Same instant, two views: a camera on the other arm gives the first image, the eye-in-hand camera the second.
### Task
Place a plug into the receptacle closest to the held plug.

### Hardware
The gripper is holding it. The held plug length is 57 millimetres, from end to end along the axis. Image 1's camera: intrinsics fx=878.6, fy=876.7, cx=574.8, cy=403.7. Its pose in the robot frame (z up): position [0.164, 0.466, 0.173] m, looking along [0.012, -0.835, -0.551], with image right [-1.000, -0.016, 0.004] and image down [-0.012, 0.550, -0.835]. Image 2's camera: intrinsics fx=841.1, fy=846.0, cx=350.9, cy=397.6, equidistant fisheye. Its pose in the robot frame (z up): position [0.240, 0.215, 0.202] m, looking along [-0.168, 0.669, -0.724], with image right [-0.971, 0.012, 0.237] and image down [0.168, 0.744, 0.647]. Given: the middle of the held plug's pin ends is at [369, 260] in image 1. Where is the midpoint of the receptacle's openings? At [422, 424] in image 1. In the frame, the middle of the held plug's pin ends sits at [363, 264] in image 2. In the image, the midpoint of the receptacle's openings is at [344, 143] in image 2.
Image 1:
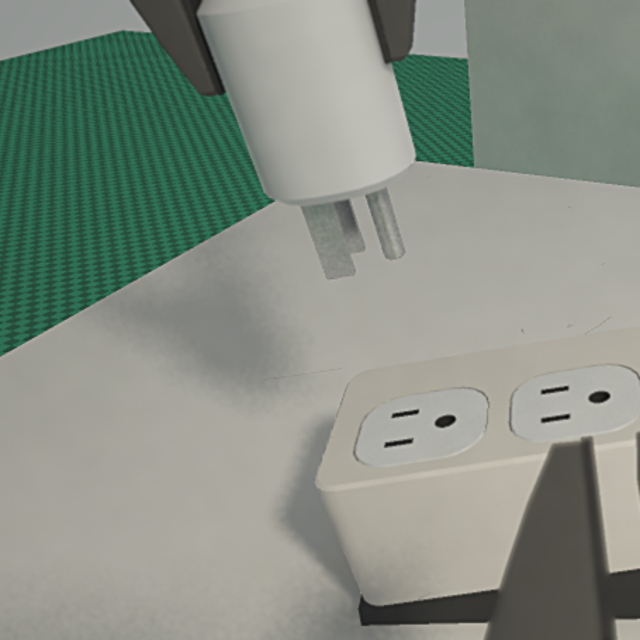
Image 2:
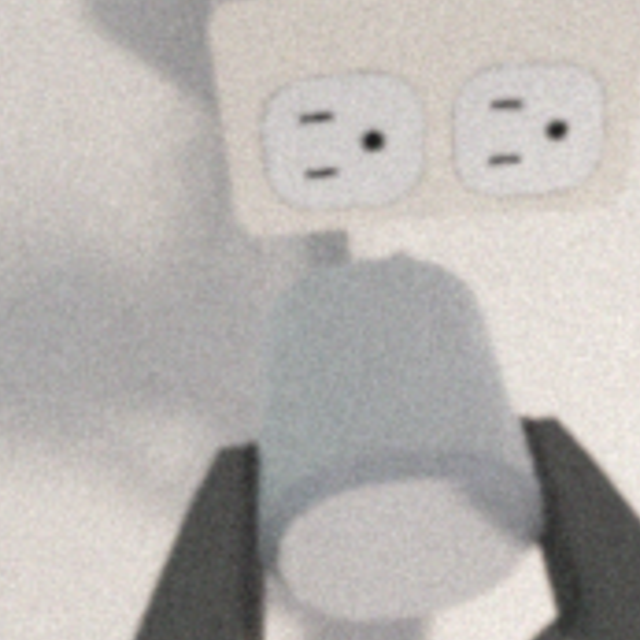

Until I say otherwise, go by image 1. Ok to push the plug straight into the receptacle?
Yes. It's lined up and straight, so slide it straight in.
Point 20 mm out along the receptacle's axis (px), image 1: [400, 356]
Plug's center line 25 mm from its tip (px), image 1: [334, 149]
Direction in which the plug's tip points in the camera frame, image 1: [0.17, 0.82, 0.55]
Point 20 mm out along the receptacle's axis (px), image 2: [351, 189]
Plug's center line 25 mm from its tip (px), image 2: [378, 365]
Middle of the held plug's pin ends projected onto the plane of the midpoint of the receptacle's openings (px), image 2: [344, 143]
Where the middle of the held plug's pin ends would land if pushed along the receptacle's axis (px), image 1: [422, 424]
